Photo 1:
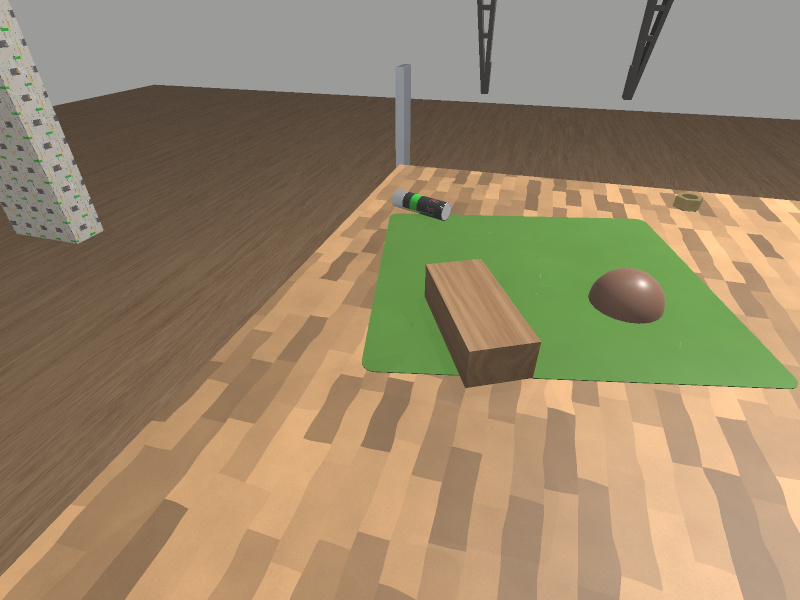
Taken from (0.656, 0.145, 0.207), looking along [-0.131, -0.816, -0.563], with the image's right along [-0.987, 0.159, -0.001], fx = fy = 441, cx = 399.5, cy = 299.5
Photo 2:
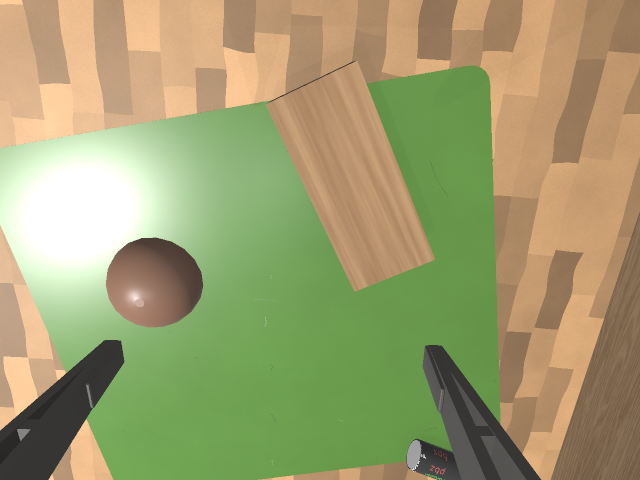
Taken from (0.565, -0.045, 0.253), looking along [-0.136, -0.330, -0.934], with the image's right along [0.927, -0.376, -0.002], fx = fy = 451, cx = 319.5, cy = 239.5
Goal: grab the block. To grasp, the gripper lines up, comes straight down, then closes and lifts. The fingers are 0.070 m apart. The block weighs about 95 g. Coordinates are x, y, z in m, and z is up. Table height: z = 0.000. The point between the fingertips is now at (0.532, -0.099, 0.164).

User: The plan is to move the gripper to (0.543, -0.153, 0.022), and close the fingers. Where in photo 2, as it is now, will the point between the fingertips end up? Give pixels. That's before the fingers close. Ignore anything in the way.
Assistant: (356, 272)

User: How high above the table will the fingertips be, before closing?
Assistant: 0.022 m

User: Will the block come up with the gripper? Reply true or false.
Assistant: false

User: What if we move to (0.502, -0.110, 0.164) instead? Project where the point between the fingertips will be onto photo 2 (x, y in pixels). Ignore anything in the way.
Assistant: (185, 426)

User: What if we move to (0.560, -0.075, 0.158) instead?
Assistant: (348, 211)

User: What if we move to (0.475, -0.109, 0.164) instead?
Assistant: (90, 454)

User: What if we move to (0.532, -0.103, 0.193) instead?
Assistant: (267, 471)

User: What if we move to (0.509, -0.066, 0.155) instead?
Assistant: (131, 254)
